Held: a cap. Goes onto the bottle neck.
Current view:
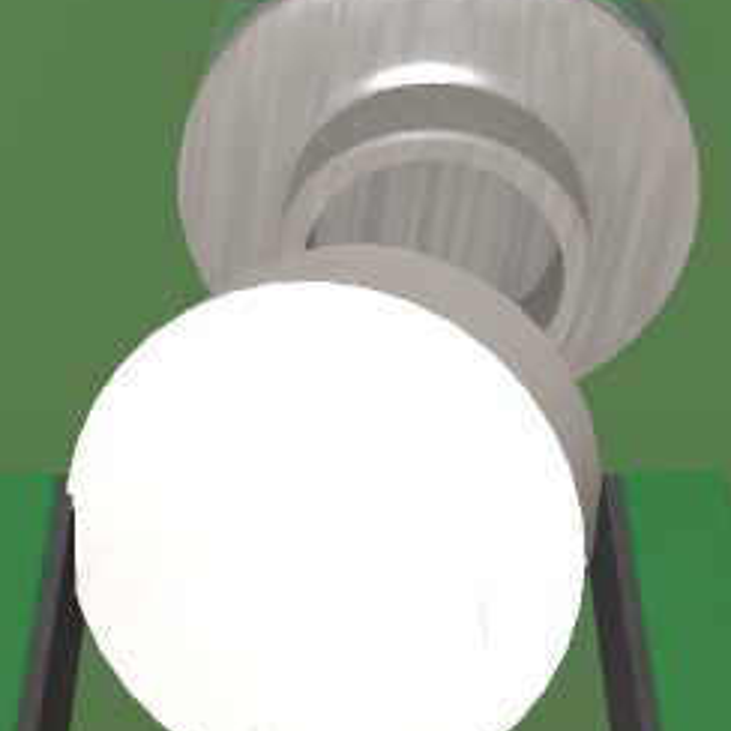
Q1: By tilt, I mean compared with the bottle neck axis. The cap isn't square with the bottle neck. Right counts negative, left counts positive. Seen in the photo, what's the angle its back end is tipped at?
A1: 9°

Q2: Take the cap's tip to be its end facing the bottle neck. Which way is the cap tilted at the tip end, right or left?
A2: Right

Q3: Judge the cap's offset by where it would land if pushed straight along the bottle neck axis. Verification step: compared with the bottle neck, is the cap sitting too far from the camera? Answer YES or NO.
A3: NO

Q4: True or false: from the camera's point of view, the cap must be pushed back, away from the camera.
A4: True

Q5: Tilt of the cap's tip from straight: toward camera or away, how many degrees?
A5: Away, 21°

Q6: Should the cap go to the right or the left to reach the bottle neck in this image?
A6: The right

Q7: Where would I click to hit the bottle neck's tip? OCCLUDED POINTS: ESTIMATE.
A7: (432, 275)

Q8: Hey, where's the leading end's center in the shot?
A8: (364, 475)

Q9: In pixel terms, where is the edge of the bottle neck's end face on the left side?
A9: (280, 263)

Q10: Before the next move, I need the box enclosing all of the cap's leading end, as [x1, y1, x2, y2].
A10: [140, 244, 600, 696]

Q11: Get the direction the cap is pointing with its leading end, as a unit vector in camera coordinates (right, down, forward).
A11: [0.18, -0.16, 0.97]

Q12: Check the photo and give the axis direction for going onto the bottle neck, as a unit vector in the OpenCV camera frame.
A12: [0.05, -0.51, 0.86]

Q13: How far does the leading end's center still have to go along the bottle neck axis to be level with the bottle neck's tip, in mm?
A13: 32.6 mm

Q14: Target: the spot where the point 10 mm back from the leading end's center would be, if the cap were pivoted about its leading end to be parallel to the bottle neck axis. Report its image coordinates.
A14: (355, 569)

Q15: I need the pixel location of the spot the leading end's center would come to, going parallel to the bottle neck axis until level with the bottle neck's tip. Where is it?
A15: (388, 243)
